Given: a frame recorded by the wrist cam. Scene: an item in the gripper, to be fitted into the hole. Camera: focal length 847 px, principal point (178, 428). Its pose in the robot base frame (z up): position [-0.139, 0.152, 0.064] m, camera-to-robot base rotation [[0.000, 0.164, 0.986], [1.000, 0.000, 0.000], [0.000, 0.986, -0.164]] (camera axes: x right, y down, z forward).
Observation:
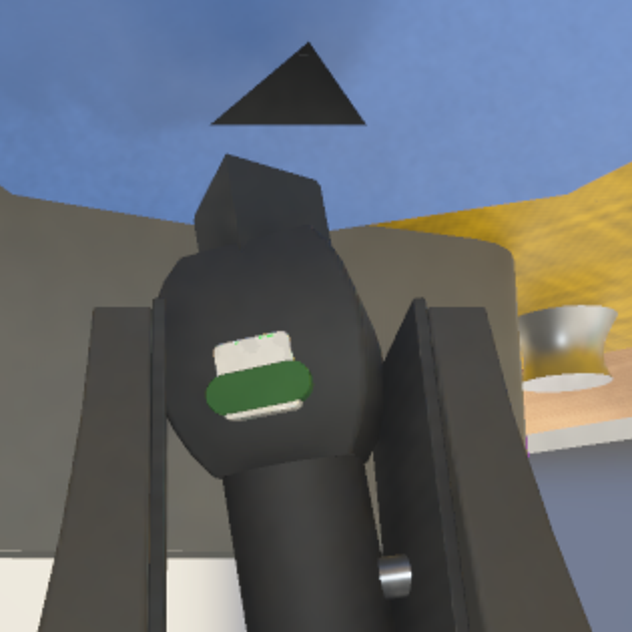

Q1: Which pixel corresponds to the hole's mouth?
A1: (294, 100)
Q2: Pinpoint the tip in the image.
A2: (245, 183)
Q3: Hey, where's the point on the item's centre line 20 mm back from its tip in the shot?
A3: (283, 403)
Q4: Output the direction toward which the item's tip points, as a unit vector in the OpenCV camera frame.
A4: [-0.15, -0.98, 0.15]
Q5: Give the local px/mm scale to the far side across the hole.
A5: 6.1
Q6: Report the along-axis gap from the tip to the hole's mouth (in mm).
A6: 7.6
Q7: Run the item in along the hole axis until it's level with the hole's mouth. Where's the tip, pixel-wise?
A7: (244, 104)
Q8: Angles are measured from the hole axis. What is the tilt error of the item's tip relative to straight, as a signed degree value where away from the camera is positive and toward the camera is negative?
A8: -2°
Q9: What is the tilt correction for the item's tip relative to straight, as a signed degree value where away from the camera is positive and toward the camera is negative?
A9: +2°
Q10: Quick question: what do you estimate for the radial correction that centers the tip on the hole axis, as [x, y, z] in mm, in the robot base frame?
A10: [-0.7, 4.4, 0.0]
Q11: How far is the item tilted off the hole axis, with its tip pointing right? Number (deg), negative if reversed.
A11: -8
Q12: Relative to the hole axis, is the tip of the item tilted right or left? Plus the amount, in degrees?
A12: 8° left
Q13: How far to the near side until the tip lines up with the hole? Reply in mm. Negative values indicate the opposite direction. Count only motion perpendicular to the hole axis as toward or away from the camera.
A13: 0.2
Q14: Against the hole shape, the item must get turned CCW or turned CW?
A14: CW
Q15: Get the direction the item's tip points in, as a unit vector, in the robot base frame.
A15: [-0.01, -0.15, -0.99]
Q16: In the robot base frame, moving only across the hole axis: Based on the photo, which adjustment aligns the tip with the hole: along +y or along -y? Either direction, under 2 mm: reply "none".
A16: +y
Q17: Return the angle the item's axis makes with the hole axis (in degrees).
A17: 9
